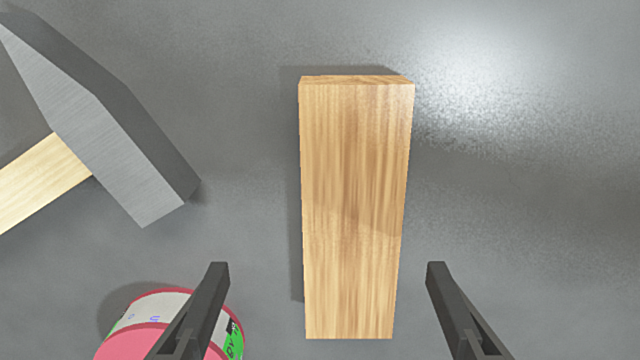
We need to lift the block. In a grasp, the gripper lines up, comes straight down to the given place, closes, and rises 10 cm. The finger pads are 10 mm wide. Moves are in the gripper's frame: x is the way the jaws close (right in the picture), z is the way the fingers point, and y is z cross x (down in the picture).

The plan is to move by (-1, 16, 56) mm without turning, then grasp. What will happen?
It's held firmly, and lifts cleanly.

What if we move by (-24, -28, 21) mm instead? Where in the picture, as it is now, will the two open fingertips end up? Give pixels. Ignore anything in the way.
(182, 194) and (369, 193)

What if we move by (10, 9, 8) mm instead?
(256, 278) and (441, 277)

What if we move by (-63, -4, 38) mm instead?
(127, 222) and (289, 222)
